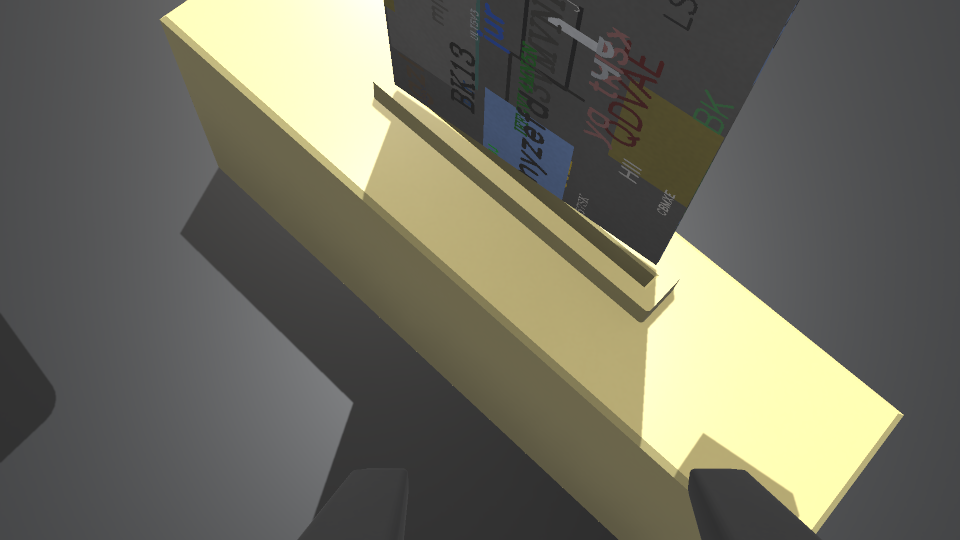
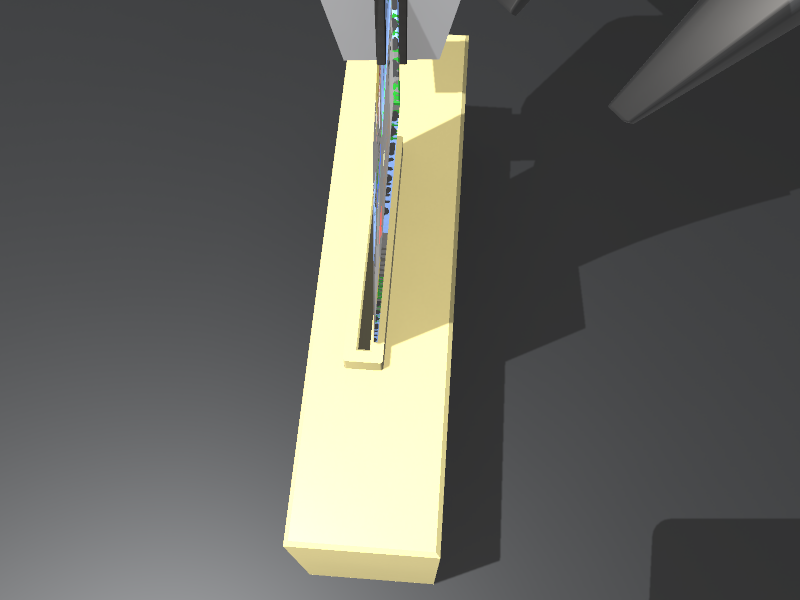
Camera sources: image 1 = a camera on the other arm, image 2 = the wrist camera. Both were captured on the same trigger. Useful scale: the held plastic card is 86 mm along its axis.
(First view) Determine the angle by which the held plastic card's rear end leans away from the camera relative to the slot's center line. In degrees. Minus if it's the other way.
-4
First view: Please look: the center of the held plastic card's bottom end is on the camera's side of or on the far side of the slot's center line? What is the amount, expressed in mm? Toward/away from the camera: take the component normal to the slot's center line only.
0 mm
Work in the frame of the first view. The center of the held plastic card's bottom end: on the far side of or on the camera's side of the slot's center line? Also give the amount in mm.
0 mm
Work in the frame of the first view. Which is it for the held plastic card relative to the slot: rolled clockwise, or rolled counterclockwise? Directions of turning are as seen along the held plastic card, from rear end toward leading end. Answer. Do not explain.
Counterclockwise
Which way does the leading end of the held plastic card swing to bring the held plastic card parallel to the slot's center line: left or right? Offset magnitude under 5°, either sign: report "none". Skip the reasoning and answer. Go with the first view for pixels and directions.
none
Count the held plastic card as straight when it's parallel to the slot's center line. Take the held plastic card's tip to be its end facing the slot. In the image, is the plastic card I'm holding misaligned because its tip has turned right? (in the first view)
Yes
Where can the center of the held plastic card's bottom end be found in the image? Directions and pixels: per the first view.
(521, 169)
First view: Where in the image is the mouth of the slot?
(520, 173)
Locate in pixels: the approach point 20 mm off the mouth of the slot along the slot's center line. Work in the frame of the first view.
(534, 103)
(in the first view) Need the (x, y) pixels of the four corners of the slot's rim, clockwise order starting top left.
(397, 80), (408, 71), (655, 275), (645, 286)
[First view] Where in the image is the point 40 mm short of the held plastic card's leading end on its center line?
(540, 16)
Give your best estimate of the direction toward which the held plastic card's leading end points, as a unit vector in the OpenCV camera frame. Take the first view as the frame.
[-0.02, 0.37, 0.93]
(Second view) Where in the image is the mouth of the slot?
(374, 241)
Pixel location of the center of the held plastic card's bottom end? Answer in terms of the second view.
(375, 237)
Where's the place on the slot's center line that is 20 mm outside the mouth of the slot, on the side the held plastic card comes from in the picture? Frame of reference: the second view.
(371, 197)
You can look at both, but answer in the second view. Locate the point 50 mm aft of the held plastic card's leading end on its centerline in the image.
(383, 107)
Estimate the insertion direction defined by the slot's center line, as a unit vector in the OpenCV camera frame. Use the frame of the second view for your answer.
[0.01, 0.42, 0.91]
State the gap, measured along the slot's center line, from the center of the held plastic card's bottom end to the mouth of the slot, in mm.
2 mm
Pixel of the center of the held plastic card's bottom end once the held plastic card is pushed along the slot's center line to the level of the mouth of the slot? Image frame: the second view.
(375, 240)
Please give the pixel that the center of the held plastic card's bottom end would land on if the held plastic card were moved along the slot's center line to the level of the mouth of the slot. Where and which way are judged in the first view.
(520, 174)
